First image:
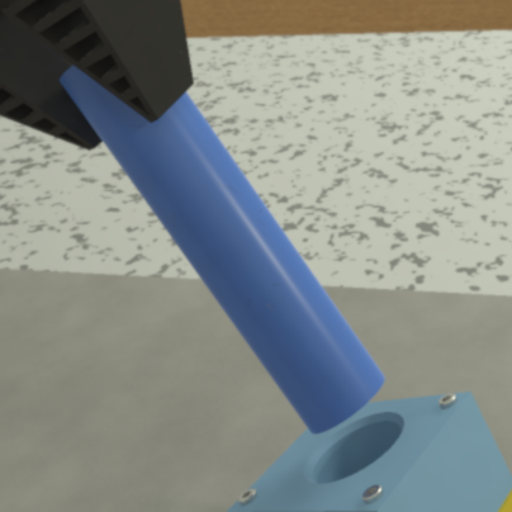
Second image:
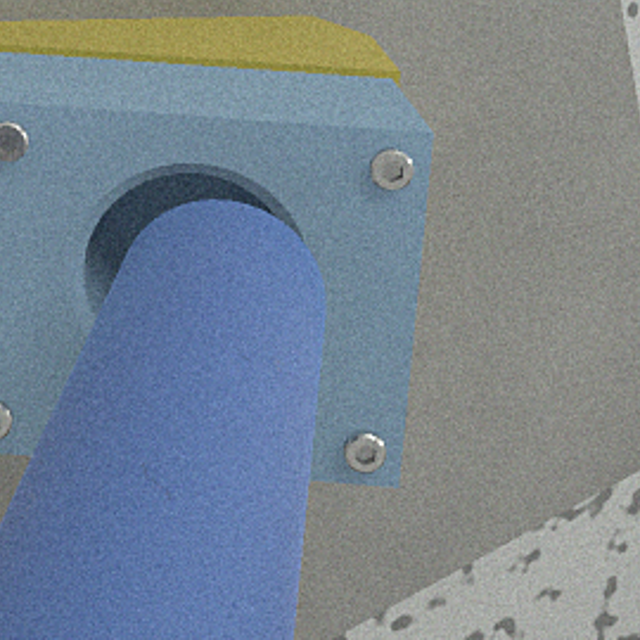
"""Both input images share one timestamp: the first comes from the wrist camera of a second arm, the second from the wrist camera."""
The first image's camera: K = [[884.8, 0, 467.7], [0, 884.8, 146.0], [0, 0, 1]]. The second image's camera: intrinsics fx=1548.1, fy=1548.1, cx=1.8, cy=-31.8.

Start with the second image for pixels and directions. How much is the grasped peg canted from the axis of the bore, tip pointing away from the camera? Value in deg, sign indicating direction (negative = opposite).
0

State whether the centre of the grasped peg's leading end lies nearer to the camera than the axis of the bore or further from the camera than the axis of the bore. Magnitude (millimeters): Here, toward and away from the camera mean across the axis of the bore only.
nearer, 2 mm

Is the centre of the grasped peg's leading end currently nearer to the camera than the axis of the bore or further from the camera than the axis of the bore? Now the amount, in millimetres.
nearer, 2 mm

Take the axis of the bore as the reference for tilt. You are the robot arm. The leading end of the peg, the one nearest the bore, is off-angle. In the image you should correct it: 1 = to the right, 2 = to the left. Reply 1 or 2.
2

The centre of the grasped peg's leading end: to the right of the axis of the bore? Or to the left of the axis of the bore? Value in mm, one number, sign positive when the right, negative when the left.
4
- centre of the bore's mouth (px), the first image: [354, 446]
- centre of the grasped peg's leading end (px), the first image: [347, 403]
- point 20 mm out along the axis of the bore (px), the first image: [326, 392]
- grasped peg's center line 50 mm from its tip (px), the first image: [255, 272]
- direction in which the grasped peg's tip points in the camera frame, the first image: [0.55, 0.83, 0.11]
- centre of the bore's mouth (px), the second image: [189, 280]
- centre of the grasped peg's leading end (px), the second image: [220, 298]
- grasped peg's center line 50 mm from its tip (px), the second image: [171, 478]
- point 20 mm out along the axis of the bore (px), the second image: [195, 332]
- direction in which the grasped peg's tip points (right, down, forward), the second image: [0.24, -0.17, 0.96]
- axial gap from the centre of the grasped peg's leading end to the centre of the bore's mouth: 14 mm
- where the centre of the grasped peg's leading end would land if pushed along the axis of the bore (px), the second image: [215, 264]
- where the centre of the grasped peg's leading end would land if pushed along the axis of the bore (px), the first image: [366, 440]

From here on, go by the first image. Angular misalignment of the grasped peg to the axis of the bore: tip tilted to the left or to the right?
right
